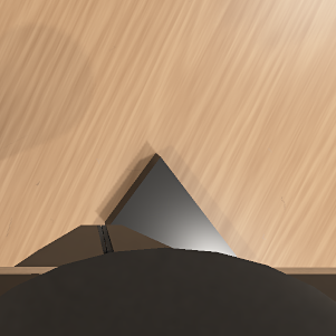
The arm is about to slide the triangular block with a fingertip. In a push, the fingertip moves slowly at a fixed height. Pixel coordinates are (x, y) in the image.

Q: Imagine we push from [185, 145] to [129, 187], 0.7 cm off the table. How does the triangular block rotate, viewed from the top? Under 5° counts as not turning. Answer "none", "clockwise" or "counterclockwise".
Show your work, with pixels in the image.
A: In the image, it goes mostly left.
The center of mass is at [171, 218].
The push's line passes above the center of mass.
Pushing left, above the center of mass, turns it counterclockwise.
Answer: counterclockwise
